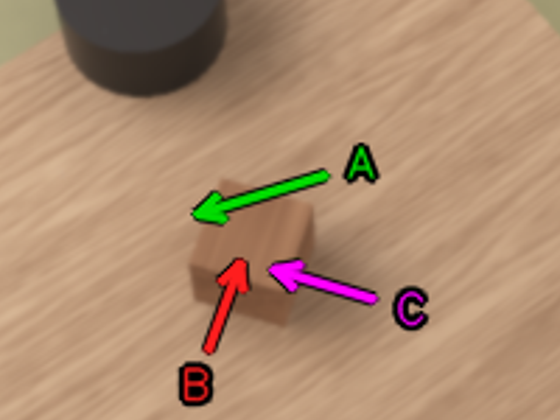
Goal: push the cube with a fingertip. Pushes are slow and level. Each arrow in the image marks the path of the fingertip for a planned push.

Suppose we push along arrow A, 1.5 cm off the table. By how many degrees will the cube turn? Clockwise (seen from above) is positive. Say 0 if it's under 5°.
-32
